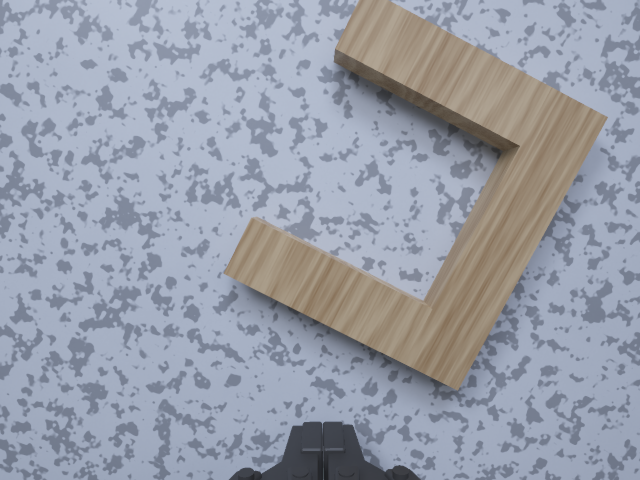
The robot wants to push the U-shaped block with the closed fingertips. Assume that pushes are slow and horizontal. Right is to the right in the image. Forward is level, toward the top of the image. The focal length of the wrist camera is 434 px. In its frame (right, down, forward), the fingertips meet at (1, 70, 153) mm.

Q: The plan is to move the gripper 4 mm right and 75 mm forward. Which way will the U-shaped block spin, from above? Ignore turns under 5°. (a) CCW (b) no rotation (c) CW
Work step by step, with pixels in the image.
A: The push goes from (322, 438) to (334, 225).
In the image, it goes mostly up.
The center of mass is at (431, 208).
The push's line passes left of the center of mass.
Pushing up, left of the center of mass, turns it clockwise.
Answer: c

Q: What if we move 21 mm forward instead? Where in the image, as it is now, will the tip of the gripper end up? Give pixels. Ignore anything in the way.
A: (323, 379)

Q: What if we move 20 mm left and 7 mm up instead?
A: (264, 450)
